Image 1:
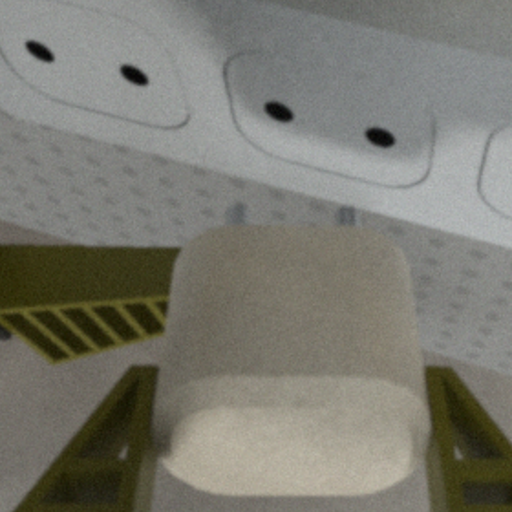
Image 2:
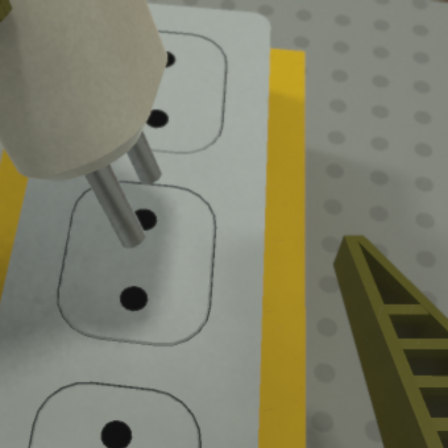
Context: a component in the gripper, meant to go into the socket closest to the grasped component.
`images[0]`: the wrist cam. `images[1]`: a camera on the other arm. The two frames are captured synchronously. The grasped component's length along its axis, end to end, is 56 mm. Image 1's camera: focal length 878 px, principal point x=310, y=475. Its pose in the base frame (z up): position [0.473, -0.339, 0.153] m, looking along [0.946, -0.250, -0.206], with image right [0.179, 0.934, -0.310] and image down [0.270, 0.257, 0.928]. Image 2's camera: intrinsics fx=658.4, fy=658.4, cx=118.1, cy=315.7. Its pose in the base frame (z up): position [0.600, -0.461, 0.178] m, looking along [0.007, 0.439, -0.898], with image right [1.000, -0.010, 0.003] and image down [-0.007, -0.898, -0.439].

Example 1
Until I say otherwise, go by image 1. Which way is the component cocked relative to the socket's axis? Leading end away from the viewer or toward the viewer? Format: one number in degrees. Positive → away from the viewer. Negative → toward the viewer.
32

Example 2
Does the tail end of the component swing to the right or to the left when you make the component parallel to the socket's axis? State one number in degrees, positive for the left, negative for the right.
11

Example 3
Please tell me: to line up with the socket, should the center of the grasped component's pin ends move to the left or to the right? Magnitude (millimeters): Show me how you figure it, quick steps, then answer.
Leading end at x=292, y=214, socket at x=329, y=124
Gap along the axis ≈ 18.4 mm
Pushed straight in, it lands at x=324, y=125
Its miss has a component of 4.1 px to the left
Scale that way ≈ 5.64 px/mm
Offset = 4.1 / 5.64 = 0.7 mm
Final answer: Right, 0.7 mm

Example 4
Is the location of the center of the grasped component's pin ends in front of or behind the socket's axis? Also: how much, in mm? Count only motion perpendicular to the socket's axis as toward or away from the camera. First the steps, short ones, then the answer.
Image 1: leading end at x=292, y=214, socket at x=329, y=124
Image 2: leading end at x=143, y=209, socket at x=138, y=257
Let g be the gap along the axis, d the offset away from image 1's camera, and s the offset to the right in image 1
s ≈ -0.7 mm
In image 1 it looks 15.8 mm out along the axis: 0.84 g + 0.54 d = 15.8
In image 2 it looks 0.4 mm across the axis (right is positive): 0.95 d + 0.3 s = 0.4
Solving: g = 18.4 mm, d = 0.6 mm
Final answer: Behind, 0.6 mm
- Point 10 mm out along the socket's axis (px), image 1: x=311, y=172
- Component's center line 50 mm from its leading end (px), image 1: x=291, y=419
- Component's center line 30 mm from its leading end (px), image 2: x=67, y=53
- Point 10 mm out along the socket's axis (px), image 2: x=140, y=230
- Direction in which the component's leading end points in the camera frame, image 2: [0.41, 0.70, 0.59]
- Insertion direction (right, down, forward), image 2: [0.00, 0.44, 0.90]
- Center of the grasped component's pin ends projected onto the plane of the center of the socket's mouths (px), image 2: x=140, y=261
